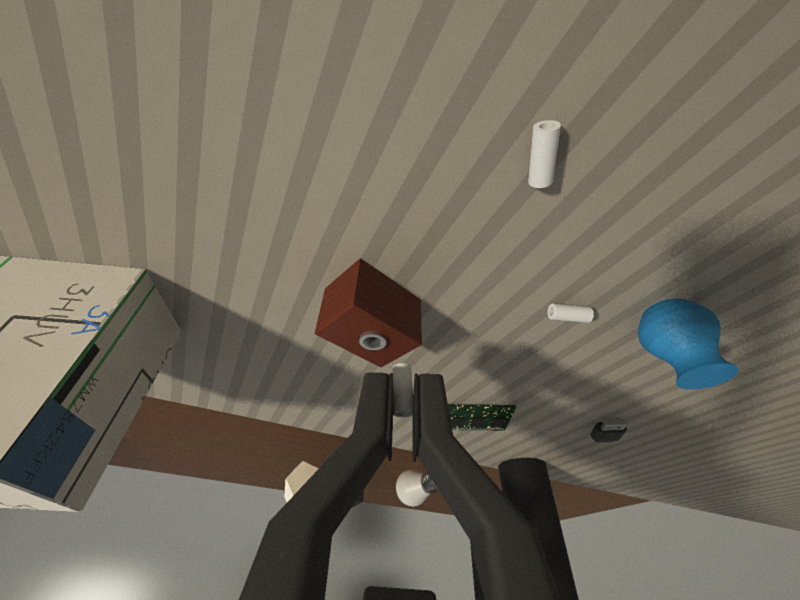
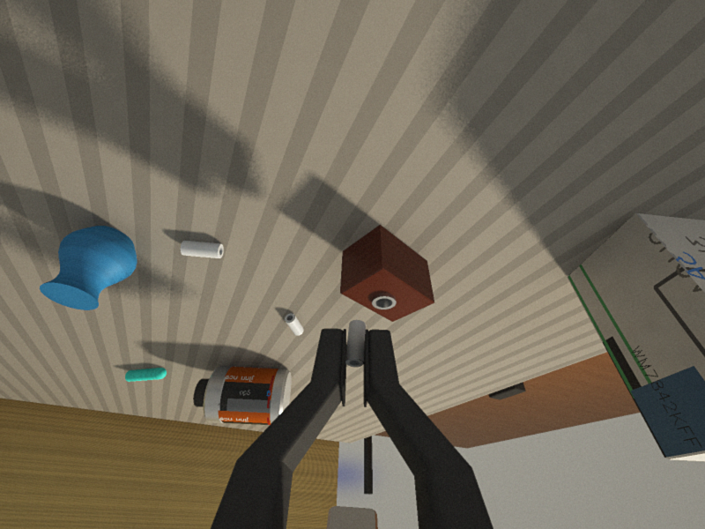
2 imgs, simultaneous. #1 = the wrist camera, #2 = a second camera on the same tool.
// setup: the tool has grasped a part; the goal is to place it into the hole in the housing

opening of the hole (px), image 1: (372, 342)
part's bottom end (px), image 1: (401, 367)
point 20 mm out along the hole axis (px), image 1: (368, 389)
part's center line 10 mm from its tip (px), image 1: (402, 393)
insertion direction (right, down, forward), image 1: [0.03, -0.74, 0.67]
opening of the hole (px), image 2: (384, 303)
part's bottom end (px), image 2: (357, 324)
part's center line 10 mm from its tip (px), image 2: (355, 345)
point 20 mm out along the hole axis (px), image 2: (386, 345)
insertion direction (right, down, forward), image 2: [0.03, -0.77, 0.64]
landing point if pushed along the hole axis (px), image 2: (357, 302)
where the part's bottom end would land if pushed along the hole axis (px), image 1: (402, 343)
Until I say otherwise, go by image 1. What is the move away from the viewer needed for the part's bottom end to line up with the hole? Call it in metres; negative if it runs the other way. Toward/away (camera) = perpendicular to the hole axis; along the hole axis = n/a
0.0007
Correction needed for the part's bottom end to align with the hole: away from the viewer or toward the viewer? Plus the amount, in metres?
0.0007 m away
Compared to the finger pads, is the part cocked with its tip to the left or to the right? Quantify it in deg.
3° left
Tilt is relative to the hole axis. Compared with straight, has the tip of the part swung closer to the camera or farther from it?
closer
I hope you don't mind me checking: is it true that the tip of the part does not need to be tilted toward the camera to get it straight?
Yes
